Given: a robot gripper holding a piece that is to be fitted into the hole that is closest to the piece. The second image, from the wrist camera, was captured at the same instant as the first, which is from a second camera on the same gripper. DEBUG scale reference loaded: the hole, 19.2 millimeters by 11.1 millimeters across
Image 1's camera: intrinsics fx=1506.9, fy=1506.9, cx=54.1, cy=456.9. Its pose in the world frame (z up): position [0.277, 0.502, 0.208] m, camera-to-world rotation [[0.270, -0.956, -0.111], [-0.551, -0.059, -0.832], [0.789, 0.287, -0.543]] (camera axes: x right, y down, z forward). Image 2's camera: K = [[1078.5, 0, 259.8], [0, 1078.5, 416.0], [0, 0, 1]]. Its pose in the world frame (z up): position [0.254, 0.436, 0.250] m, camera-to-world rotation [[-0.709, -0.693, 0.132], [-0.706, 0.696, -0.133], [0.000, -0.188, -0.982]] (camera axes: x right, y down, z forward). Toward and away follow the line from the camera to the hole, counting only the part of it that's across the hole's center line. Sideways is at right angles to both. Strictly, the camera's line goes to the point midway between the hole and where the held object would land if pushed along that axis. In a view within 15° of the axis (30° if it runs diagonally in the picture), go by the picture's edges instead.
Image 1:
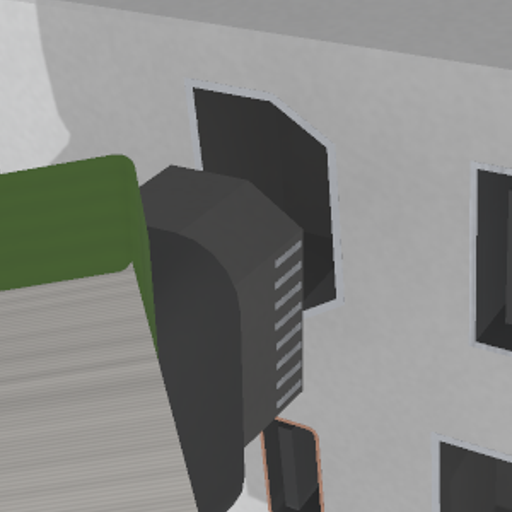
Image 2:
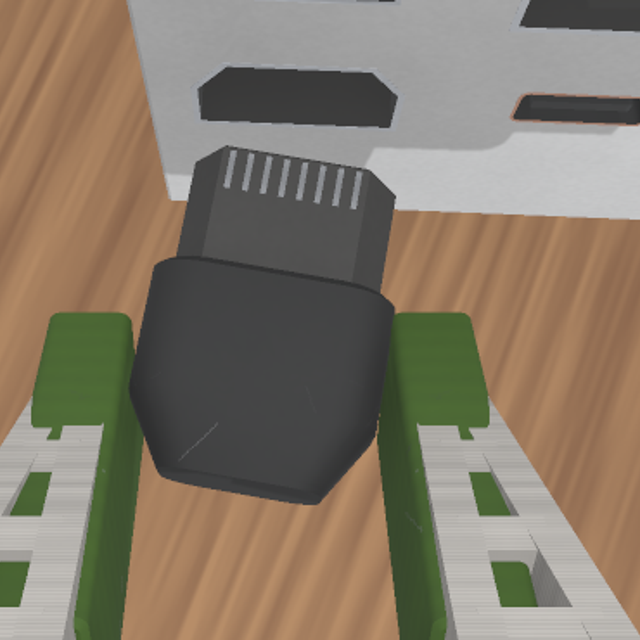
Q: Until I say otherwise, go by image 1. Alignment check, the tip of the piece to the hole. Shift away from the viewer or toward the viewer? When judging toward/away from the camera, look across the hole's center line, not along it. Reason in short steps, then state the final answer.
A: Image 1: tip at (239, 295), hole at (267, 211)
Image 2: tip at (295, 181), hole at (297, 98)
Let g be the gap along the axis, d the offset away from image 1's camera, and s the offset to the right in image 1
s ≈ 2.9 mm
In image 1 it looks 5.5 mm out along the axis: 0.71 g + 0.7 d - 0.01 s = 5.5
In image 2 it looks 0.1 mm across the axis (right is positive): 0.75 d + 0.66 s = 0.1
Solving: g = 10.2 mm, d = -2.4 mm
Answer: Away

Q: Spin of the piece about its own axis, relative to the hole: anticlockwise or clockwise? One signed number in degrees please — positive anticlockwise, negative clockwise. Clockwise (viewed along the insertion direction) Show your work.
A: Across its tip, its midline runs from (178, 280) to (304, 311)
Matched to the hole, that would run from (178, 280) to (304, 311)
So it's rolled about 0°
Answer: 0

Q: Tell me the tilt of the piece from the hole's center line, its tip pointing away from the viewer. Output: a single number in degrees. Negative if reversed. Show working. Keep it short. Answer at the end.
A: If it were straight, the piece would be seen about 48° from end-on
It's seen about 41° from end-on
Its tail end leans 48 - 41 = 7° toward the viewer, so its tip points away from the viewer
Answer: 7
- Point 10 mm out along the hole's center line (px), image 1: (197, 281)
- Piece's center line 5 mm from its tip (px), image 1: (203, 326)
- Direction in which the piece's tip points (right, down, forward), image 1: [0.59, -0.50, 0.63]
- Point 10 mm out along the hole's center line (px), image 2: (293, 195)
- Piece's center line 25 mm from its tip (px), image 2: (246, 445)
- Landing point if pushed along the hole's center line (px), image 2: (299, 79)
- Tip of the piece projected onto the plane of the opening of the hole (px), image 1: (310, 222)
